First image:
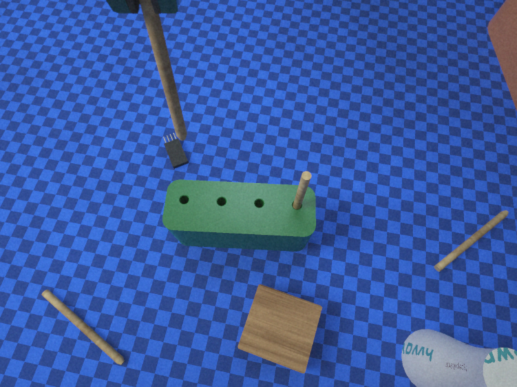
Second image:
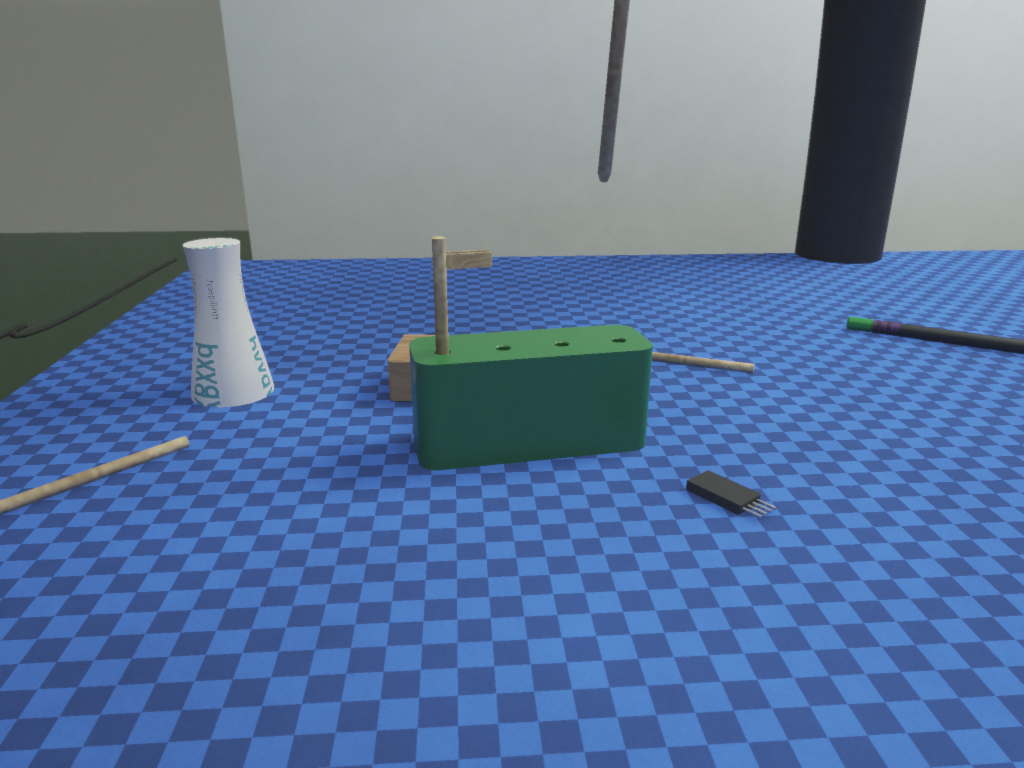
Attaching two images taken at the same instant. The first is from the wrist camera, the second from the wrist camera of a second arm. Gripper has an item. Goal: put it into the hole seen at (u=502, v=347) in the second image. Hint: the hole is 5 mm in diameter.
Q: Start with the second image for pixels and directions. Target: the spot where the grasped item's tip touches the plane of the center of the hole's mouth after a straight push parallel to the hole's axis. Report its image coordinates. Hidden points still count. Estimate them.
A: (596, 347)

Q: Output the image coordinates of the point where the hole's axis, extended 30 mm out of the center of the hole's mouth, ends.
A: (502, 261)

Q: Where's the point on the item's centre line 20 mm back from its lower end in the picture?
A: (610, 115)

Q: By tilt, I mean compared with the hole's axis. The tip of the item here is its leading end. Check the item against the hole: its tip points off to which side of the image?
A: Left

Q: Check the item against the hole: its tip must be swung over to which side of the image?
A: Right

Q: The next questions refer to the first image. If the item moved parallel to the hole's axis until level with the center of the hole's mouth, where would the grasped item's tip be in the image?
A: (203, 190)

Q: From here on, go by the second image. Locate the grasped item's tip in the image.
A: (603, 181)

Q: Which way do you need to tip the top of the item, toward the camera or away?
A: away

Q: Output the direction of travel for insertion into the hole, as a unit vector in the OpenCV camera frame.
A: [0.00, 0.93, 0.37]

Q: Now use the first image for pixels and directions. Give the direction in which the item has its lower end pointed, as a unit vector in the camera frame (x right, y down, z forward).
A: [-0.02, 0.54, 0.84]

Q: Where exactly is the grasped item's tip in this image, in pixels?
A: (182, 138)

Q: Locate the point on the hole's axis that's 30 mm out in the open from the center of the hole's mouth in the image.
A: (259, 181)

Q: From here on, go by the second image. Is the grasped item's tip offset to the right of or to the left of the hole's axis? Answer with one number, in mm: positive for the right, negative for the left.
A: 32

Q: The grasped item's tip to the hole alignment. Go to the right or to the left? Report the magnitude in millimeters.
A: 32 mm left

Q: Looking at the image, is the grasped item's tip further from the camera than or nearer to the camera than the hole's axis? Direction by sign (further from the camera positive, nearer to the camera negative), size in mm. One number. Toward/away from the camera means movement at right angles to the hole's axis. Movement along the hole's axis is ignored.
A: 2

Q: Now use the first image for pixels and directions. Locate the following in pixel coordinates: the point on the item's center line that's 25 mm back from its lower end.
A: (169, 88)

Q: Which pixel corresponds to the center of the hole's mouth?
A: (259, 203)

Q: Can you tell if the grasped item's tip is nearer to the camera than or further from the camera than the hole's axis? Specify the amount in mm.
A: 14 mm further

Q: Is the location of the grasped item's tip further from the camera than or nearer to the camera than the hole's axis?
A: further
